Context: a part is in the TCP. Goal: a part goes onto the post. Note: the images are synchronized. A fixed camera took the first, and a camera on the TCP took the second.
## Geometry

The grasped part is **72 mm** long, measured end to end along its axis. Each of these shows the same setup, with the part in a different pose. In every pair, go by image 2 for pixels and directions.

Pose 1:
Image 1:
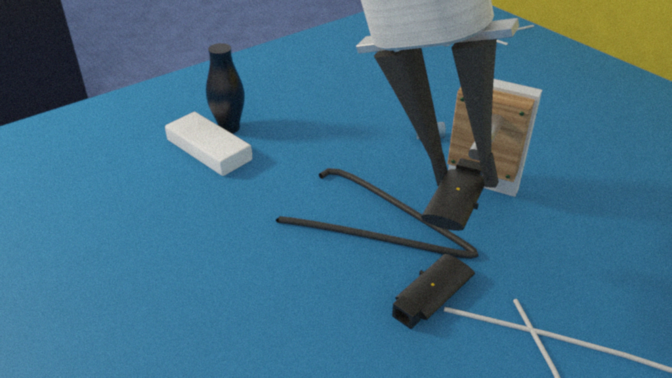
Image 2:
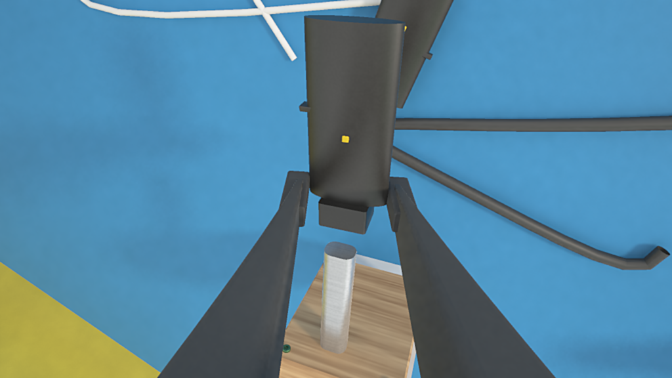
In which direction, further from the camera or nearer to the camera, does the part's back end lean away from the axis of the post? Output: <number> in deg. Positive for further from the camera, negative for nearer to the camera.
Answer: -3.0

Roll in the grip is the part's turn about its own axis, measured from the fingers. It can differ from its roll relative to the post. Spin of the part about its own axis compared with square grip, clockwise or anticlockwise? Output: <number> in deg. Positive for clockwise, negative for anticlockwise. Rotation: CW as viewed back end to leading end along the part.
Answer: 17.3

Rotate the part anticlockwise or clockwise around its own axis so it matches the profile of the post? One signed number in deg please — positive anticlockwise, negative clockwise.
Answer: -1.4

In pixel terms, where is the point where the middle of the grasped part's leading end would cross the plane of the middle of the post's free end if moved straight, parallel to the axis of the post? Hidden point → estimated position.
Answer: (345, 241)

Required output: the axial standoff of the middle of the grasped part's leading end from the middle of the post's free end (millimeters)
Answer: 11.5 mm

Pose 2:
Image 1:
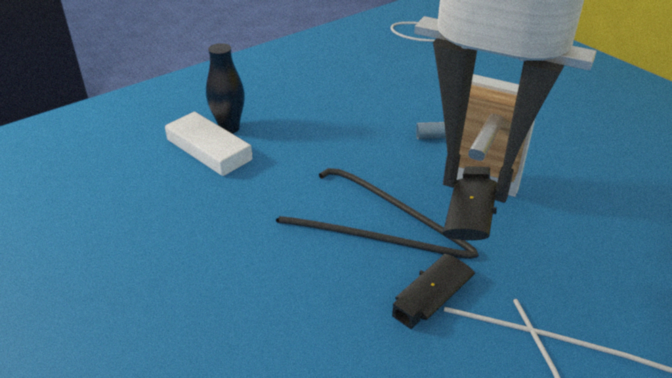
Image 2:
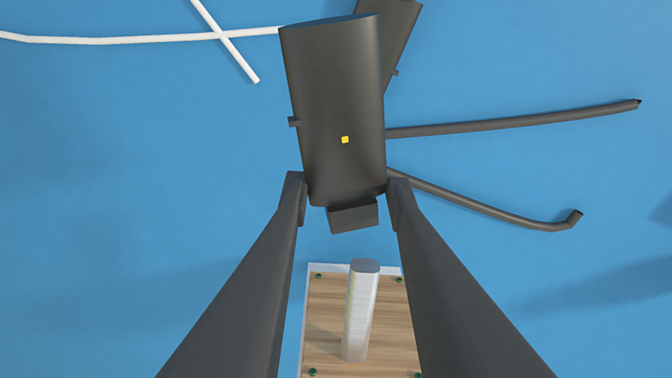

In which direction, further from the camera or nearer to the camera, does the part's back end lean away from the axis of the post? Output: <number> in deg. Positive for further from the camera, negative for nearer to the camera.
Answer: -5.1

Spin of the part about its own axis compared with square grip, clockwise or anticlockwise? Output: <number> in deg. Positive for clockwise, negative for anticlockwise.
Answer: -11.1

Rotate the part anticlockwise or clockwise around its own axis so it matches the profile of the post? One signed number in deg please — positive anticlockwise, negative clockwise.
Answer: -10.7

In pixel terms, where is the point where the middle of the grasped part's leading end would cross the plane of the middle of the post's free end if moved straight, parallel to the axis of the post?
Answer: (347, 261)

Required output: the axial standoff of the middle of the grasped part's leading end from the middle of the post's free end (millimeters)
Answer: 21.4 mm
